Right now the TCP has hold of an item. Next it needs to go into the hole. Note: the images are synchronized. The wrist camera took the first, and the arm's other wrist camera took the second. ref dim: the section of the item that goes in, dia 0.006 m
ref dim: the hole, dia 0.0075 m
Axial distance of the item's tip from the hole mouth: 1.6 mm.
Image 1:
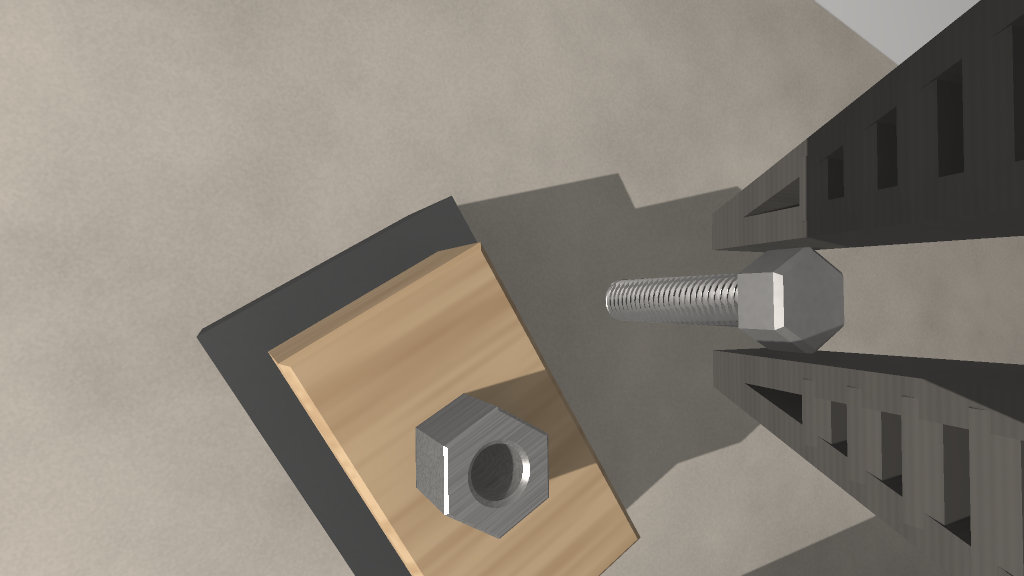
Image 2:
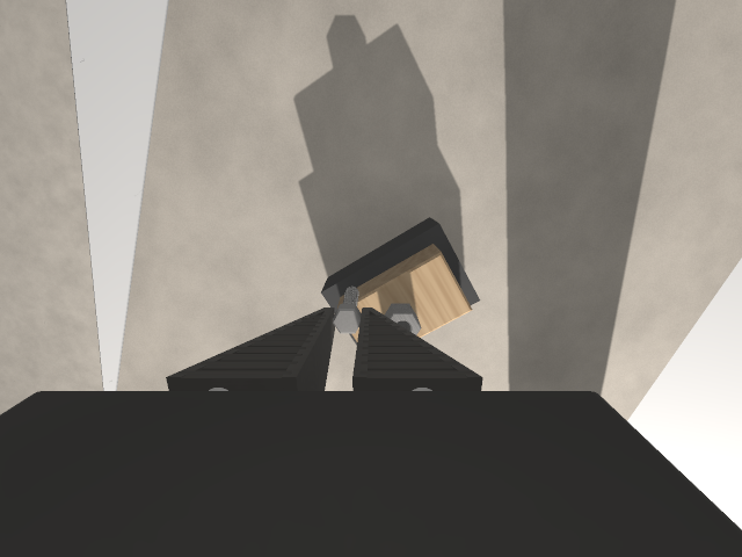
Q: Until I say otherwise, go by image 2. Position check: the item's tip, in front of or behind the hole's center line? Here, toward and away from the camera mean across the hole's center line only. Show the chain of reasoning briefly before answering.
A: Image 2: tip at x=352, y=292, hole at x=402, y=328
Image 1: tip at x=621, y=300, hole at x=499, y=473
Let g be the gap along the axis, d the offset away from image 2's camera, and s the offset to the right in image 2
s ≈ -21.7 mm
In image 2 it looks -19.7 mm out along the axis: 0.43 g + 0.89 d + 0.15 s = -19.7
In image 1 it looks 2.6 mm out along the axis: 0.47 g - 0.7 d + 0.54 s = 2.6
Solving: g = 1.7 mm, d = -19.3 mm
Final answer: In front
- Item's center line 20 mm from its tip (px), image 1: x=724, y=300
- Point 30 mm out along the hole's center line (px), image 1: x=638, y=561
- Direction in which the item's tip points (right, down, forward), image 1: [-0.42, 0.02, 0.91]
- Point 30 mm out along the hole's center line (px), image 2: x=409, y=362
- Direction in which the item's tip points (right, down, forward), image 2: [0.00, -0.31, 0.95]
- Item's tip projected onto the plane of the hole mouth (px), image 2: x=352, y=291
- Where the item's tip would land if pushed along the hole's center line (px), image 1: x=615, y=300
